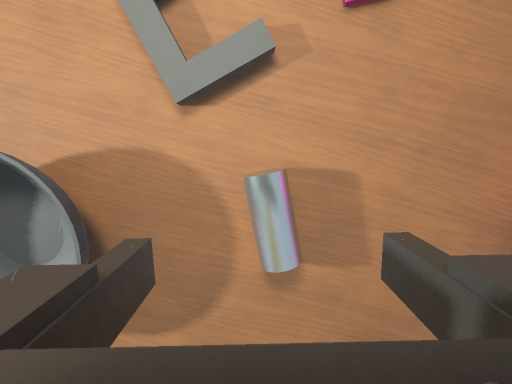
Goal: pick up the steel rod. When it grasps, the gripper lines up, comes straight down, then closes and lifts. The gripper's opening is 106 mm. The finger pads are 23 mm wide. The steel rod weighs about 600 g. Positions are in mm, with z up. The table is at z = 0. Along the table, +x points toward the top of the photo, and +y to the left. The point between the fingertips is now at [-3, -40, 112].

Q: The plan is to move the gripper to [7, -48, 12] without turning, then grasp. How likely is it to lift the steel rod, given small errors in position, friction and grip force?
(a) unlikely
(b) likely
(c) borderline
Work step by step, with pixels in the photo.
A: Open fingertips: [209, 198] and [336, 195]
Their height above the table: 12 mm
Way in: clear.
The fingers overlap it by 24 mm from their tips.
Width at the pads: 38 mm
Once gripped, the pads press on it about 5° from head-on.
Weight: about 600 g
Center of mass: [272, 218], 18 mm horizontally from the middle of where it's gripped
The pads can hold that.
Answer: b
